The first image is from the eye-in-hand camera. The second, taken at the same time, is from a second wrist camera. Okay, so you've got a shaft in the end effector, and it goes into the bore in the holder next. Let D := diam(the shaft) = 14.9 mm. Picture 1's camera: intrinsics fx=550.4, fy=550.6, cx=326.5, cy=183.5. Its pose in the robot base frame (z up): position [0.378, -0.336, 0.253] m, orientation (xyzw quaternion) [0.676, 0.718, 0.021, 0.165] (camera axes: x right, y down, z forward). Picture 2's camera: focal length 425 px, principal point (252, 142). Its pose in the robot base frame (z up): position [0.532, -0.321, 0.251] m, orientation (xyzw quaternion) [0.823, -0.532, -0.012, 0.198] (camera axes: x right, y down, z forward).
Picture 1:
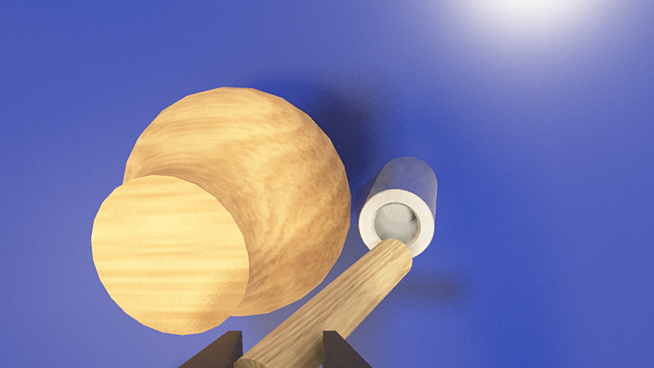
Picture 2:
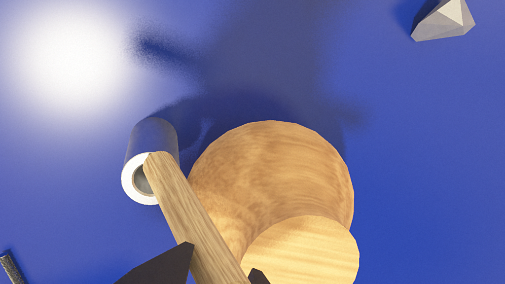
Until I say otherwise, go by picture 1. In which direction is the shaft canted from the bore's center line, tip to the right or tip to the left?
right

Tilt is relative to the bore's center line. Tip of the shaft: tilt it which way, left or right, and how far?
16° to the left

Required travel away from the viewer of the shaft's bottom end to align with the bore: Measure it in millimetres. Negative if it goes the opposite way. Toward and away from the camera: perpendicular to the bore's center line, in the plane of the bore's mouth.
-10.3

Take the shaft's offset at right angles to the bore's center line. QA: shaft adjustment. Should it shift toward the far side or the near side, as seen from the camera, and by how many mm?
Near side, 10.3 mm

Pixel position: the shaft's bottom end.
(393, 257)

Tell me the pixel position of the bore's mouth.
(395, 226)

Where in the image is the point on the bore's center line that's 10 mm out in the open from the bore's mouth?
(393, 235)

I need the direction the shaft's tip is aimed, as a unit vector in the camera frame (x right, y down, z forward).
[0.47, -0.23, 0.85]

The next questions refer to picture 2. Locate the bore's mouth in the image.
(151, 179)

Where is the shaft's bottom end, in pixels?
(158, 165)

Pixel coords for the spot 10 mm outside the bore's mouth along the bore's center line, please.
(150, 188)

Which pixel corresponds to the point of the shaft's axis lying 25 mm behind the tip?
(173, 192)

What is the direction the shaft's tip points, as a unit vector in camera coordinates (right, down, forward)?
[-0.43, -0.42, 0.80]

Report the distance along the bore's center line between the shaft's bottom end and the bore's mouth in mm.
5.6 mm

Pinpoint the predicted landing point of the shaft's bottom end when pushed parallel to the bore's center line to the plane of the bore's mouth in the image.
(159, 160)

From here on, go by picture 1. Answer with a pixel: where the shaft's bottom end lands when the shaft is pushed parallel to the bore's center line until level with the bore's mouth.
(394, 252)

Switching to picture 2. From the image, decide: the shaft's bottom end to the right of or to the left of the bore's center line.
right

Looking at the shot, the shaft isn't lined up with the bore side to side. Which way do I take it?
Left
